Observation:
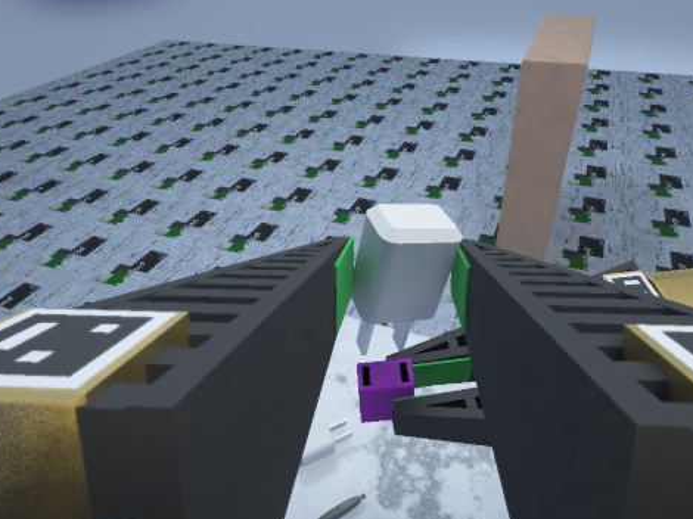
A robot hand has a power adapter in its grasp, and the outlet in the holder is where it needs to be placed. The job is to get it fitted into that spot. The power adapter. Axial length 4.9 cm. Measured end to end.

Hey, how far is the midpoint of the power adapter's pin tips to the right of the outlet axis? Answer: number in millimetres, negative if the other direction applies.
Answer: -1.9
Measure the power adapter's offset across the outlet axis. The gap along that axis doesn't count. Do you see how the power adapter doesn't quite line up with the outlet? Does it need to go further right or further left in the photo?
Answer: It needs to go further right.
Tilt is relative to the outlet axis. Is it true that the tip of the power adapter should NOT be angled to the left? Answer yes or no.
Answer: yes
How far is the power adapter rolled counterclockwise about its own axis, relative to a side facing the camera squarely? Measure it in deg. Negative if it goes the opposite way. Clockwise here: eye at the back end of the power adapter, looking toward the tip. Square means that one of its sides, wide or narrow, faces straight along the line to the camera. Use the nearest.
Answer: 31
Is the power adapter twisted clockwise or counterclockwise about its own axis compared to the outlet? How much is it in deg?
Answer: counterclockwise, 13°
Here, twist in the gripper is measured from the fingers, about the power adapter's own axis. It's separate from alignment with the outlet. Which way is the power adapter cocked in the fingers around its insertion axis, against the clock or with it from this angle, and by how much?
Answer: Against the clock, 23°
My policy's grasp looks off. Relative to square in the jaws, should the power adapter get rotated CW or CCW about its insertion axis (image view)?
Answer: CW
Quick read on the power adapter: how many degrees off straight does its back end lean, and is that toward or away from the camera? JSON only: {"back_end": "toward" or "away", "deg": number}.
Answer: {"back_end": "away", "deg": 12}
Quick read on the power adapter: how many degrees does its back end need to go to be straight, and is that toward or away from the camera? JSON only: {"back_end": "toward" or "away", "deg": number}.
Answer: {"back_end": "toward", "deg": 12}
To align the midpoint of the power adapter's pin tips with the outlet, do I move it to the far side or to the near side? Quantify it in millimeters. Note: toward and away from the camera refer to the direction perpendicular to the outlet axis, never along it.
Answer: near side, 3.5 mm
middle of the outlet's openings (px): (385, 373)
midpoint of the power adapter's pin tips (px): (379, 346)
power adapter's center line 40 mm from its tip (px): (408, 244)
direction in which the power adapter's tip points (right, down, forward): [-0.20, 0.81, 0.55]
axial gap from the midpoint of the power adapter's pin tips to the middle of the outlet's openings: 10.9 mm
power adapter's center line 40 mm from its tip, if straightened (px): (378, 261)
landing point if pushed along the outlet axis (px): (379, 364)
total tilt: 17°
